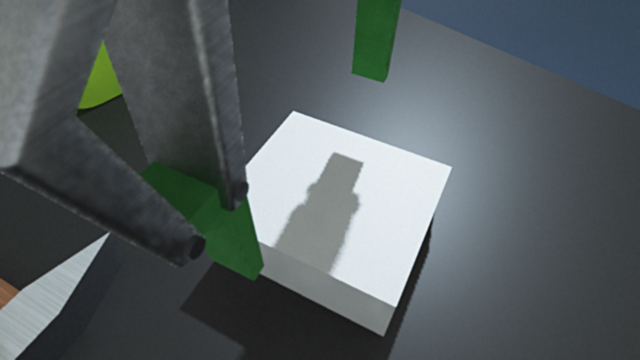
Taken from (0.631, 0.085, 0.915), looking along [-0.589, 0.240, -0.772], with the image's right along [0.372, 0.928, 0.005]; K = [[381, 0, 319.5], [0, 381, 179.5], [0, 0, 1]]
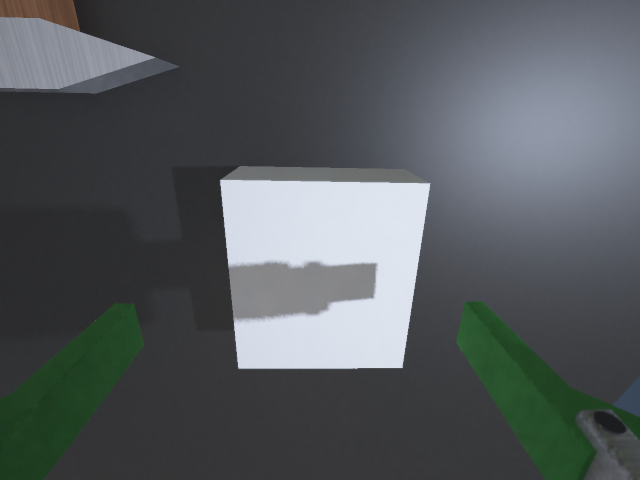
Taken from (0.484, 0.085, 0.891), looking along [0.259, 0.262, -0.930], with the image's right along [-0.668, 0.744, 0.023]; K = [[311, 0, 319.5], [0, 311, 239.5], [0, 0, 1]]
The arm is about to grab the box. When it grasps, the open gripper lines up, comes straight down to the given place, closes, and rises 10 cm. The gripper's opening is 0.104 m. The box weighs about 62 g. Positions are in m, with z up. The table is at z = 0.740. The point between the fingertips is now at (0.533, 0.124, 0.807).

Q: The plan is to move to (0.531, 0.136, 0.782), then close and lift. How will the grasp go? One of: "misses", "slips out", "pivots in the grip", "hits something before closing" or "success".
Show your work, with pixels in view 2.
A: Open fingertips: (202, 299) and (455, 298)
Their height above the table: 0.042 m
Way in: clear.
Between the pads: nothing. They close 0.007 m short of it.
Answer: misses
